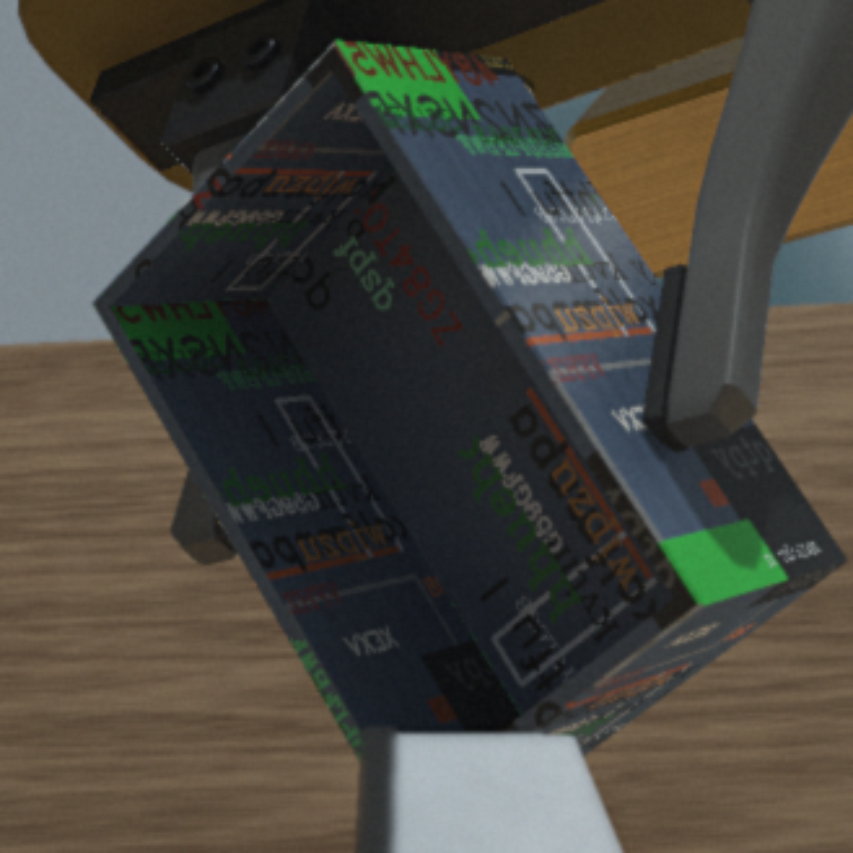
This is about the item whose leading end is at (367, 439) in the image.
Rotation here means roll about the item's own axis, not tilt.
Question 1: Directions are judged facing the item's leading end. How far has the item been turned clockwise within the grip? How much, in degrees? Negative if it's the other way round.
-23
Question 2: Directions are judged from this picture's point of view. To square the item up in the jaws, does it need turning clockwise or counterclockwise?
clockwise
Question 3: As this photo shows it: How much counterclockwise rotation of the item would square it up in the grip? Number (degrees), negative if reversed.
-23
